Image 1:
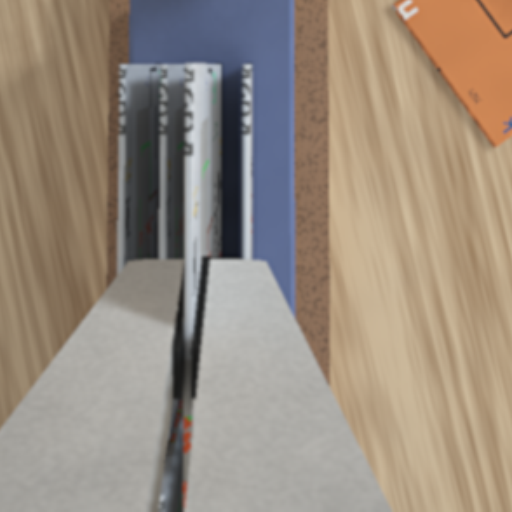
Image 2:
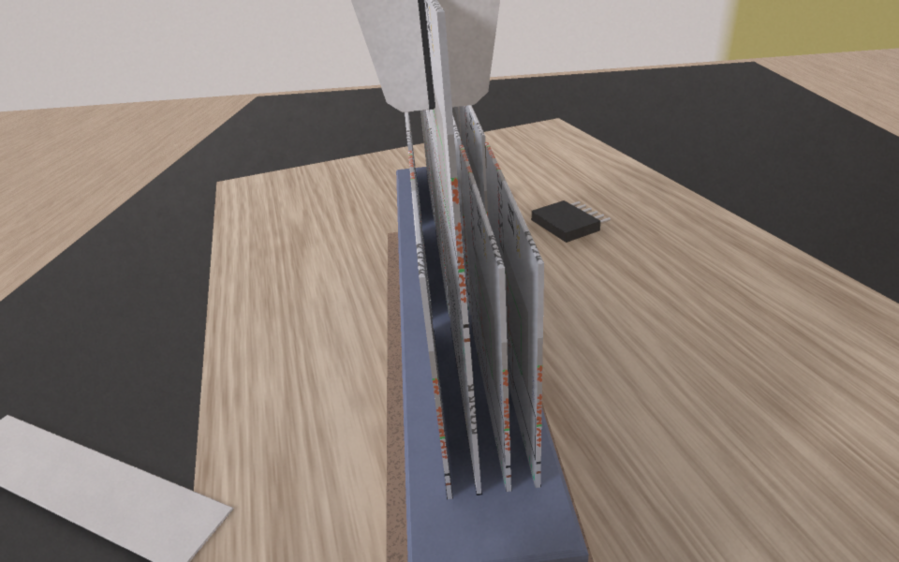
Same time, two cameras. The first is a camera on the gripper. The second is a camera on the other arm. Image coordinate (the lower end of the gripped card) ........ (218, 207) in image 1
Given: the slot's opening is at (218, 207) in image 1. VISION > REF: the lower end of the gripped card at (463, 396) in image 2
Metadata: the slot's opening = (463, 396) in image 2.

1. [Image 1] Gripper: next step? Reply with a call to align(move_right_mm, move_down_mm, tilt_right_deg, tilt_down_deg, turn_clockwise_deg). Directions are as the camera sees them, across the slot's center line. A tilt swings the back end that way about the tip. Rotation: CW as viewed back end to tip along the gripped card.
align(0.0, 0.0, 0, 0, 0)
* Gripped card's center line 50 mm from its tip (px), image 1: (205, 256)
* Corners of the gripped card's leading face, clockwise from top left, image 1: (216, 71), (221, 71), (220, 345), (215, 345)
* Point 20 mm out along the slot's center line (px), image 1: (214, 223)
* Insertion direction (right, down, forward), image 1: [0.00, 0.07, 1.00]
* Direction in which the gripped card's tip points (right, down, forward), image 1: [0.00, 0.07, 1.00]
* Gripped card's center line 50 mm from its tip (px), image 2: (446, 203)
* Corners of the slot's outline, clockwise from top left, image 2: (450, 329), (455, 329), (481, 490), (475, 490)
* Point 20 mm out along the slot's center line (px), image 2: (457, 329)
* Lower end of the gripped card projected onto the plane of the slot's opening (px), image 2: (463, 396)
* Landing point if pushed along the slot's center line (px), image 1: (218, 207)
